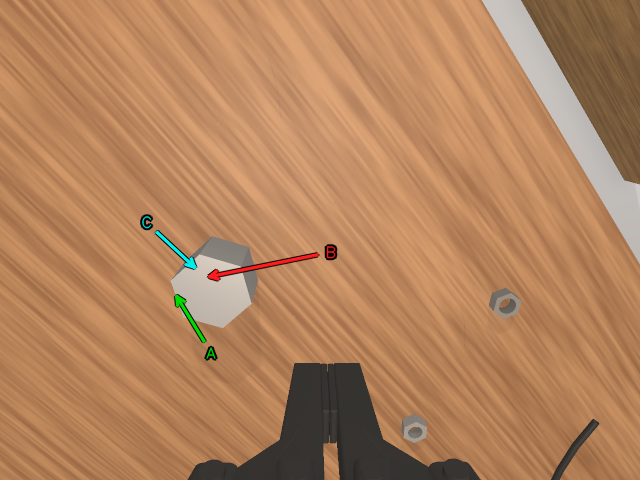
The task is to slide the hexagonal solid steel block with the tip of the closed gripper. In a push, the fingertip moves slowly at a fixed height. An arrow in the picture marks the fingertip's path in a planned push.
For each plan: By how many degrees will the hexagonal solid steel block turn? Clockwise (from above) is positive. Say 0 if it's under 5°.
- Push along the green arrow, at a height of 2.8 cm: 31
